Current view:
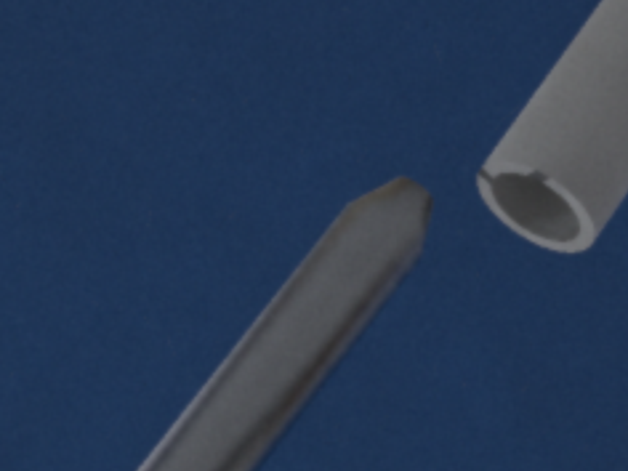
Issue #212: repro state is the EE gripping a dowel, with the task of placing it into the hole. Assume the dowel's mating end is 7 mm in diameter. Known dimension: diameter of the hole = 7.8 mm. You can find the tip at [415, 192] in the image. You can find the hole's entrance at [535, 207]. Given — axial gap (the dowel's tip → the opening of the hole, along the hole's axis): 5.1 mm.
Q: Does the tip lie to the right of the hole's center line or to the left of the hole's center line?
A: Left
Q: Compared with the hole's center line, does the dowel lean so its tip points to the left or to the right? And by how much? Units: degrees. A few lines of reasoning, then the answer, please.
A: Tip at [415, 192]
20 mm back along its center line: [257, 395]
If it were straight, that would be at [265, 397]
The difference has a component of 8.0 px to the left
At about 13.74 px/mm, that's 8.0 / 13.74 = 0.6 mm
Its tail end leans asin(0.6 / 20) = 2° that way, so its tip points to the right
So: 2 degrees right
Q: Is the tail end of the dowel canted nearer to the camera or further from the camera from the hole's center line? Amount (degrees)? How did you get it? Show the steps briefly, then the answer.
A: Tip at [415, 192]
20 mm back along its center line: [257, 395]
If it were straight, that would be at [265, 397]
The difference has a component of 3.6 px further from the camera
At about 4.08 px/mm, that's 3.6 / 4.08 = 0.9 mm
Its tail end leans asin(0.9 / 20) = 3° that way, so its tip points nearer to the camera
So: 3 degrees further
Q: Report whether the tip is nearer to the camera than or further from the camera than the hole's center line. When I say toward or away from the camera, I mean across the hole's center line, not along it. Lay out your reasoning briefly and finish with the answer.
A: Tip at [415, 192], hole at [535, 207]
Gap along the axis ≈ 5.1 mm
Pushed straight in, it lands at [451, 143]
Its miss has a component of 5.0 px nearer to the camera
Scale that way ≈ 6.32 px/mm
Offset = 5.0 / 6.32 = 0.8 mm
So: Nearer
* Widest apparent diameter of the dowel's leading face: 46 px
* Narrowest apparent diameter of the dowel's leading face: 18 px
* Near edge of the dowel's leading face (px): [419, 184]
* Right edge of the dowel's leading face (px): [433, 206]
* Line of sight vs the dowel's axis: 67 degrees
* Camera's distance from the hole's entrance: 12.9 cm
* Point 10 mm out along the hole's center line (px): [464, 307]
